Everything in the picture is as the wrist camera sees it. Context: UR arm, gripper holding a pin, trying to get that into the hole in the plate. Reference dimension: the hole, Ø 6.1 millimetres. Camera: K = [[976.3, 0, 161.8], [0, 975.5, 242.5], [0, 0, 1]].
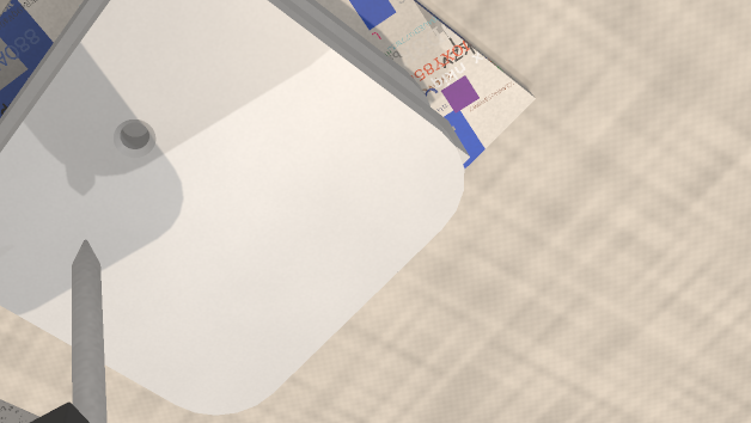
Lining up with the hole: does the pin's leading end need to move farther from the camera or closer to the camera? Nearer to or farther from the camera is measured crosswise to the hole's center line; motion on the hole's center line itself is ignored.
closer
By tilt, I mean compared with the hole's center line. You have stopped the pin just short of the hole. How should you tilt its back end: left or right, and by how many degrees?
Left, 4.9°
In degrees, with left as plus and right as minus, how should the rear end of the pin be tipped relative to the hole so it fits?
+4.9°
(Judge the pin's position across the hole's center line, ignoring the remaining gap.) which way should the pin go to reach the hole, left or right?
right
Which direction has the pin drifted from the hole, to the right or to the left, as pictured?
It has drifted to the left.
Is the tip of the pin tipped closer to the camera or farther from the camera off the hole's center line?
closer
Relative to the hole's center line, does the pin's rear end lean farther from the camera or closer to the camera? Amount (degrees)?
farther, 4.6 degrees
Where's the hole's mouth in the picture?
(134, 138)
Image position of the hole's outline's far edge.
(133, 152)
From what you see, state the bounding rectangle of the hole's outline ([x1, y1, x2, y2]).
[119, 125, 149, 152]
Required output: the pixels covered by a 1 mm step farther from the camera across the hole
4.5
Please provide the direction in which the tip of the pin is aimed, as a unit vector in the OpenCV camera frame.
[-0.08, -0.59, 0.80]
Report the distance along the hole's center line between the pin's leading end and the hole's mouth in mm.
10.6 mm
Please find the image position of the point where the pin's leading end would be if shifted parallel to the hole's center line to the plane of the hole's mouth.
(89, 215)
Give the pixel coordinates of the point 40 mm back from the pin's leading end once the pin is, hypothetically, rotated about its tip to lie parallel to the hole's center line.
(69, 364)
